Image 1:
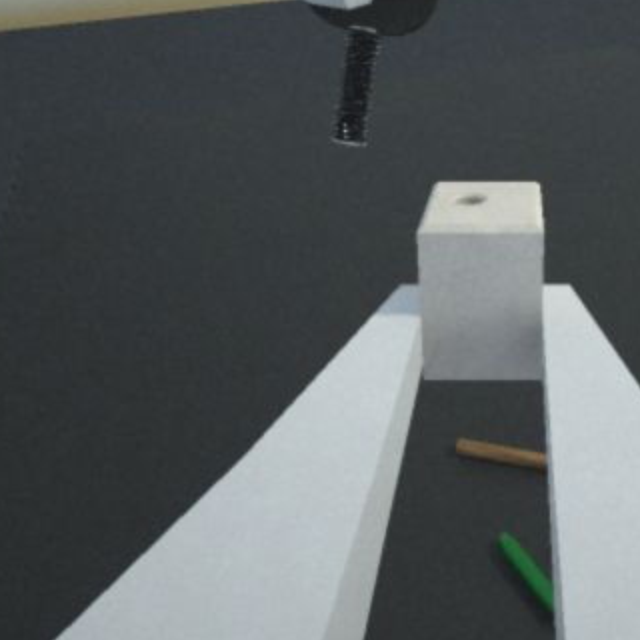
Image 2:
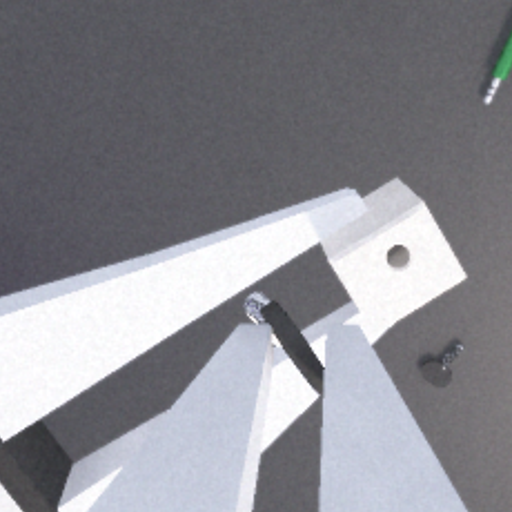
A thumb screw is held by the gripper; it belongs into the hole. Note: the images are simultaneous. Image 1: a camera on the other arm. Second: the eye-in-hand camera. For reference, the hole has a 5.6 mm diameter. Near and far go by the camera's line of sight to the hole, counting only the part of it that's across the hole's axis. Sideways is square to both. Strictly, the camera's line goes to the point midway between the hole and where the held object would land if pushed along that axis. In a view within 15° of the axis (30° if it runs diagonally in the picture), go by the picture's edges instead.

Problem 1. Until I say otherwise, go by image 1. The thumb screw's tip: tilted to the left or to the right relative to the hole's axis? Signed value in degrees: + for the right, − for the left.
-10.9
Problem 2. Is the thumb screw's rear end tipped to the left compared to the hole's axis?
no
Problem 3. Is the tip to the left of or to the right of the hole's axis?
left
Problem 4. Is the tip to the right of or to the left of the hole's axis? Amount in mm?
18.6 mm left
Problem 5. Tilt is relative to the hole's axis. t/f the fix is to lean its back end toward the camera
true
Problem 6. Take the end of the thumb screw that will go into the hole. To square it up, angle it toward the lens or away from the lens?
Away from the lens
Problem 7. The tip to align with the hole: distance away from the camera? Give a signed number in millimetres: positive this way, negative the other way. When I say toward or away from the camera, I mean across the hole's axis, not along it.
+26.9
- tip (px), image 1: [348, 143]
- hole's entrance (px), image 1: [469, 198]
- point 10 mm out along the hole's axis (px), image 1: [468, 146]
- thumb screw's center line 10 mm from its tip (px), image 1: [358, 71]
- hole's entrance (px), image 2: [398, 257]
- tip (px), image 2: [255, 303]
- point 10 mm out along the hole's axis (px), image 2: [408, 270]
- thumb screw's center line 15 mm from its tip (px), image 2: [281, 332]
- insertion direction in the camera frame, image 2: [-0.16, -0.17, 0.97]
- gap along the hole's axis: 18.6 mm
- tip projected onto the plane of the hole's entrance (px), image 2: [252, 274]
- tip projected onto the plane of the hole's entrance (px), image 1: [356, 266]
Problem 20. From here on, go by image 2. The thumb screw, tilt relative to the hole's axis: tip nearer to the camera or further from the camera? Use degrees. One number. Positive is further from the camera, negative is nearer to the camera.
-6.9
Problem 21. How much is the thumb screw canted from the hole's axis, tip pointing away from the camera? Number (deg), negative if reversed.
-6.9
